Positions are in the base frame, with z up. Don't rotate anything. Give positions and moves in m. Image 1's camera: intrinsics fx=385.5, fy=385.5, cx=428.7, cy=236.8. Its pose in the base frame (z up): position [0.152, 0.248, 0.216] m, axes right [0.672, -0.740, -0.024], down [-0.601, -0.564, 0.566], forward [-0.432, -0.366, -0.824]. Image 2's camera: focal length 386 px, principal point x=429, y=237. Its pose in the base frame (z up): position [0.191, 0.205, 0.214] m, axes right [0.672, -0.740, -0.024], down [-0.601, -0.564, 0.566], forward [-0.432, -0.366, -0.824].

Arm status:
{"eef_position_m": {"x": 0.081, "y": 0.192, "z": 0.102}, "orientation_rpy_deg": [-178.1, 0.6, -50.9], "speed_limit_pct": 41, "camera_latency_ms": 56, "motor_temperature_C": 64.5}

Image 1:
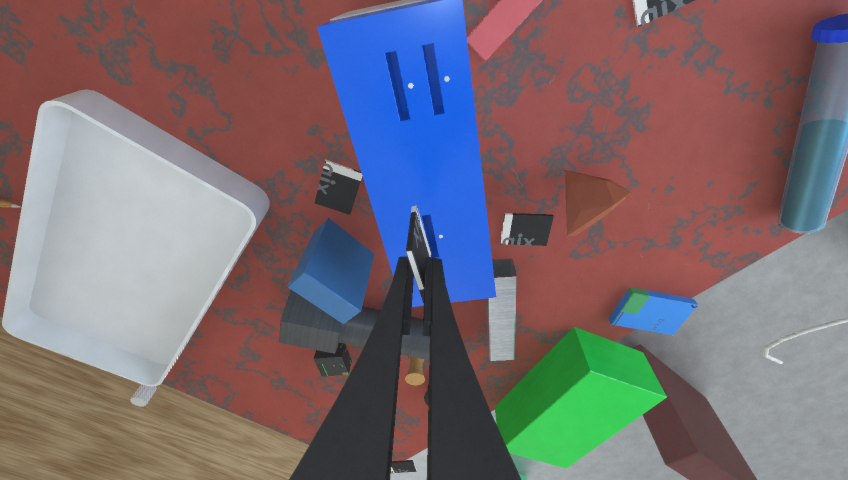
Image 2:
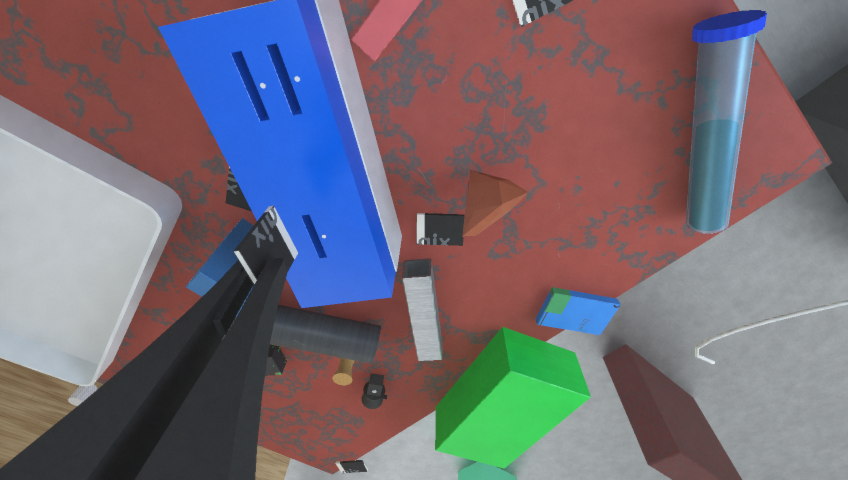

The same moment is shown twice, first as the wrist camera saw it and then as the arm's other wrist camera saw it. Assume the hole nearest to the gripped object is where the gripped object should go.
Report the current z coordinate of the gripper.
0.102 m
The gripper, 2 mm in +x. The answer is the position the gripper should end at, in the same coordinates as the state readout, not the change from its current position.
{"x": 0.083, "y": 0.192, "z": 0.102}
